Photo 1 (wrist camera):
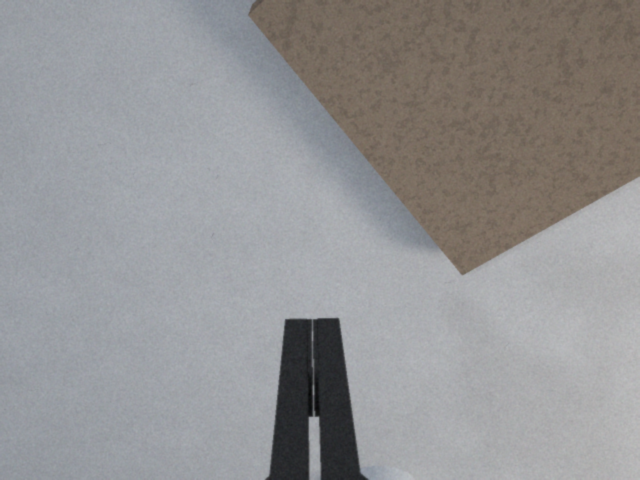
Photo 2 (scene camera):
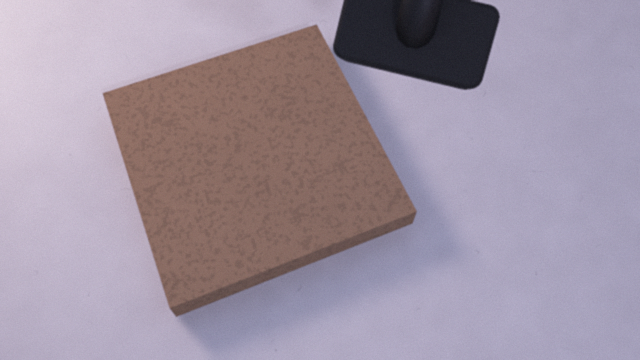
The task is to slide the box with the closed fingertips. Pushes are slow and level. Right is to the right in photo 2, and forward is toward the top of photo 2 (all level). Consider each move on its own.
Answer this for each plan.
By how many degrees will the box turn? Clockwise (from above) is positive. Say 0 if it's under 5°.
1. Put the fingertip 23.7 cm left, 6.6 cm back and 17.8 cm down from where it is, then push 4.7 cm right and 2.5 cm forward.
0
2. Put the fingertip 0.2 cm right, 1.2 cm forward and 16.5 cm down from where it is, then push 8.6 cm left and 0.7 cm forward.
-8
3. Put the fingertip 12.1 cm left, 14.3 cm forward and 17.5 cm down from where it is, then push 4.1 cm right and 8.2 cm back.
19
